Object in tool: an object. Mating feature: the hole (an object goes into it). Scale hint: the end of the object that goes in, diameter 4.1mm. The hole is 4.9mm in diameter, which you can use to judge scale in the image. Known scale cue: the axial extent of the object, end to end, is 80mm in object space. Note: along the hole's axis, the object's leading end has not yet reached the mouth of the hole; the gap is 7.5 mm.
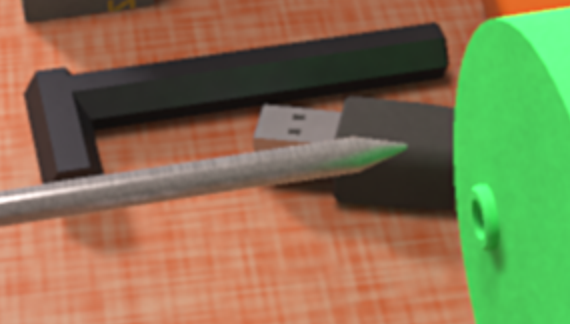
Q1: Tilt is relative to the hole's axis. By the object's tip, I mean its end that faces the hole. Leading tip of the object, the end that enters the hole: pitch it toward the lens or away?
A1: Away

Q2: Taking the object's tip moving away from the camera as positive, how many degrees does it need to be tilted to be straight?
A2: 2.0°

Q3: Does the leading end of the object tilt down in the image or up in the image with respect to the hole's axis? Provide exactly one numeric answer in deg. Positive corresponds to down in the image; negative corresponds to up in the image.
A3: +0.5

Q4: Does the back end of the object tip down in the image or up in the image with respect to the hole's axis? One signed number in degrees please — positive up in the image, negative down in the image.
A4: +0.5

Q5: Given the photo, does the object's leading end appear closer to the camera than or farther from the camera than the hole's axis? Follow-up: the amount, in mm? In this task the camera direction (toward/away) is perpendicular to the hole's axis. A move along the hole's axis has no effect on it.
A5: 1.4 mm closer

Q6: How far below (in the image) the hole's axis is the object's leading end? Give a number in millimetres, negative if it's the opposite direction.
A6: -9.9

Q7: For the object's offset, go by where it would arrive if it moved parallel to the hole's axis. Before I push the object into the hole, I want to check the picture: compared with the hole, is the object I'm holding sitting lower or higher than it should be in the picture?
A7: higher
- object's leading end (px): [406, 146]
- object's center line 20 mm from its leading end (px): [239, 172]
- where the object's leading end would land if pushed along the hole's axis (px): [467, 136]
